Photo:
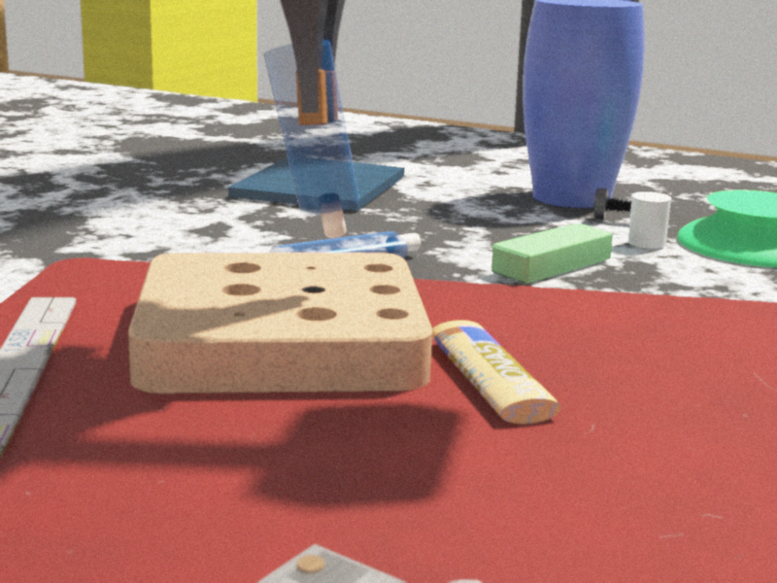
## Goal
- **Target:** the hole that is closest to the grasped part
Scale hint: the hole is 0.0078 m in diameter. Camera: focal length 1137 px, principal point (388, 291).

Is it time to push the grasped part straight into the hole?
No. Tilt the grasped part's tail end 11.7 degrees to the right and 12.2 degrees away from the viewer, pivoting on its leading end. Shift the grasped part 7 mm to the left and 1 mm away from the viewer. Then slide it straight in.
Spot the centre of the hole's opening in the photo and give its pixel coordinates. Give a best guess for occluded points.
(313, 289)
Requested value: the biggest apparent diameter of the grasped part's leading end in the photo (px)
21 px
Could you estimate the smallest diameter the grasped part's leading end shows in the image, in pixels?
10 px
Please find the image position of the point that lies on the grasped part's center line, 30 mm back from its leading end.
(318, 151)
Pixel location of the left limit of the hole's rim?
(302, 289)
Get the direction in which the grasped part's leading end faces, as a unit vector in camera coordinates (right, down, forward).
[0.16, 0.84, 0.51]
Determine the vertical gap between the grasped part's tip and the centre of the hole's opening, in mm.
20 mm
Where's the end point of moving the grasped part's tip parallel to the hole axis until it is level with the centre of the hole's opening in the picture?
(334, 290)
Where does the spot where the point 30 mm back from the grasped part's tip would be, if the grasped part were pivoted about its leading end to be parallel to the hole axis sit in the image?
(337, 144)
